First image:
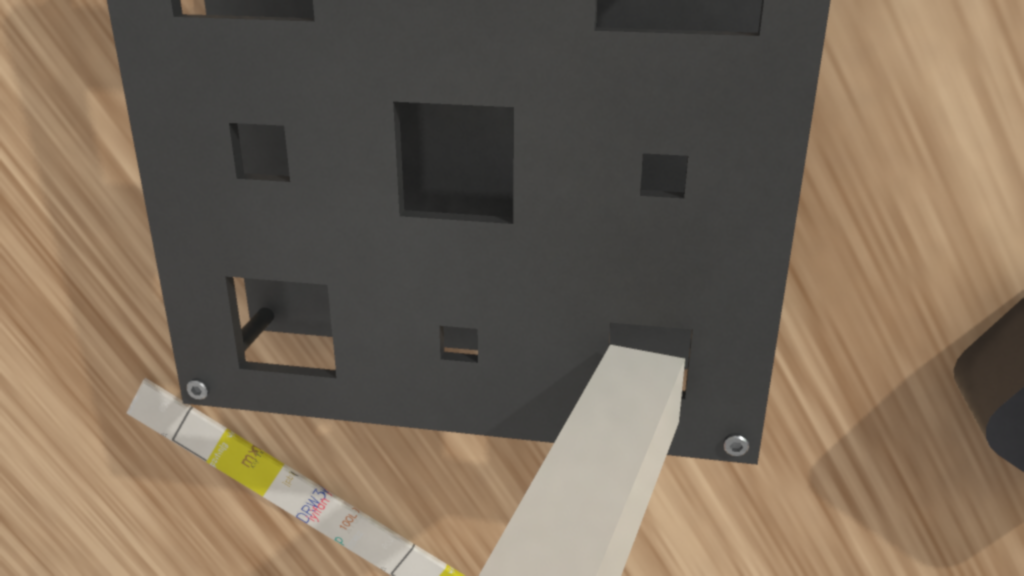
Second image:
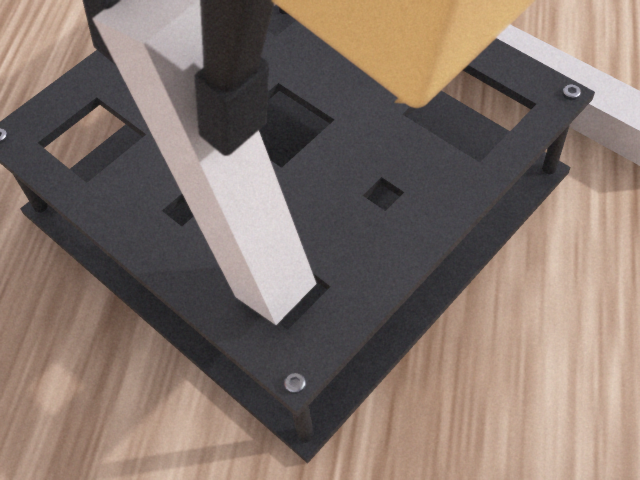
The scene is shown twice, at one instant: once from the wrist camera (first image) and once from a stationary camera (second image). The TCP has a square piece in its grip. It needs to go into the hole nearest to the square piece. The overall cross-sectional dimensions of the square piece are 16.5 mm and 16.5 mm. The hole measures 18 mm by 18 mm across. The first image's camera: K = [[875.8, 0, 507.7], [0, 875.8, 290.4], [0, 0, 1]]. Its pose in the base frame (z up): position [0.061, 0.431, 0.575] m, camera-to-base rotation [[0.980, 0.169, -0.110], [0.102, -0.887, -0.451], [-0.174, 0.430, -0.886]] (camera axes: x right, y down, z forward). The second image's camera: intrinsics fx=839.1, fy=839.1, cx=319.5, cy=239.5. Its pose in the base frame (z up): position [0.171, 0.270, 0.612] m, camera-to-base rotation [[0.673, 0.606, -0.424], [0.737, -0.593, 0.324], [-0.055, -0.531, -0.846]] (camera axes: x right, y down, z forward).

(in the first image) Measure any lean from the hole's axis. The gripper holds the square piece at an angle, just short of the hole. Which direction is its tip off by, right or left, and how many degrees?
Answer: Right, 12 degrees
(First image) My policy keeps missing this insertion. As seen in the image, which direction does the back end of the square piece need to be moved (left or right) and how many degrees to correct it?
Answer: Right, 12 degrees
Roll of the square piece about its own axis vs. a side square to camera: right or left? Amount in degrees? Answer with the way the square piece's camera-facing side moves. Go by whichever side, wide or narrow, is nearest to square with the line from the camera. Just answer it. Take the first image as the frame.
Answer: Left, 17°
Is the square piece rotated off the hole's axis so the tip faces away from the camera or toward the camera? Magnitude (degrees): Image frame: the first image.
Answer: Toward, 1°
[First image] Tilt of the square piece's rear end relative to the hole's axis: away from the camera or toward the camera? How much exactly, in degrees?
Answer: Away, 1°
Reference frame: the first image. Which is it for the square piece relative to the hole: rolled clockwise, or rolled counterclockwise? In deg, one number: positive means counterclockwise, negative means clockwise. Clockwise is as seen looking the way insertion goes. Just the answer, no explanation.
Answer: 0
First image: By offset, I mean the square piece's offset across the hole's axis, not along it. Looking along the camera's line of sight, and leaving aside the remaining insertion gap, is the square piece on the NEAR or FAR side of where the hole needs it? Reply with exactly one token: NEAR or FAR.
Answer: FAR
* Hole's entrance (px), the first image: [648, 361]
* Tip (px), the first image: [644, 383]
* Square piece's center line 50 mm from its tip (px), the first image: [576, 530]
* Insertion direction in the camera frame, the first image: [0.17, -0.43, 0.89]
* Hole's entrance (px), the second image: [286, 289]
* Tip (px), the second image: [275, 290]
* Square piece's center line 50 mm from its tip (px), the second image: [221, 168]
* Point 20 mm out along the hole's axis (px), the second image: [279, 253]
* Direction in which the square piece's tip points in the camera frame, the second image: [0.21, 0.62, 0.76]
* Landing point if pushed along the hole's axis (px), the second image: [277, 297]
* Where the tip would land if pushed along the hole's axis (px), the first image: [645, 374]
